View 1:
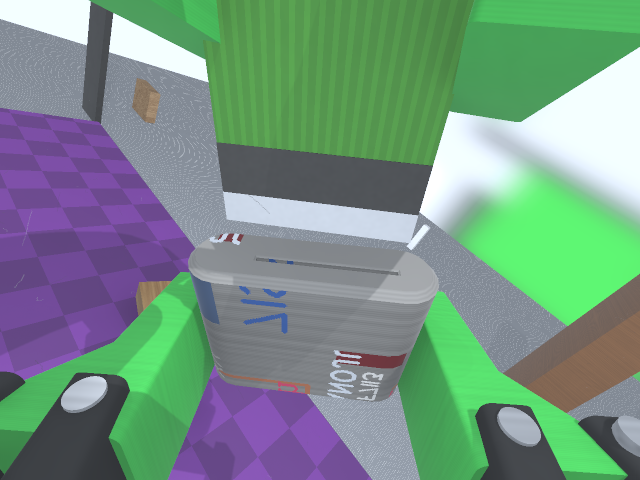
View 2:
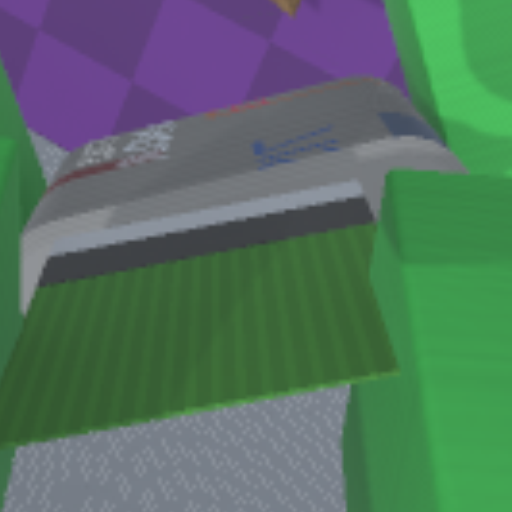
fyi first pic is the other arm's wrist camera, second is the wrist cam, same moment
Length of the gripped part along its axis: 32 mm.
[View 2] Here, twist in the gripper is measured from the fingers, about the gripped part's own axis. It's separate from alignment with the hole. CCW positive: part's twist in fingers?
+16°
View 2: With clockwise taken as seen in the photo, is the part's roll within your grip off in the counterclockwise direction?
Yes
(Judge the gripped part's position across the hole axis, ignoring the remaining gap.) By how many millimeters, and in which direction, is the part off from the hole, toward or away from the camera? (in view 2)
6.7 mm toward the camera
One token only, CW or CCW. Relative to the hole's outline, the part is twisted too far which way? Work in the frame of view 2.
CW
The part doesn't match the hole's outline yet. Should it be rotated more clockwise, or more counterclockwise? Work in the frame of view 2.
It should be rotated more counterclockwise.
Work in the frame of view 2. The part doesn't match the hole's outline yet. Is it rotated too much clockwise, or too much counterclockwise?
It's rotated too much clockwise.
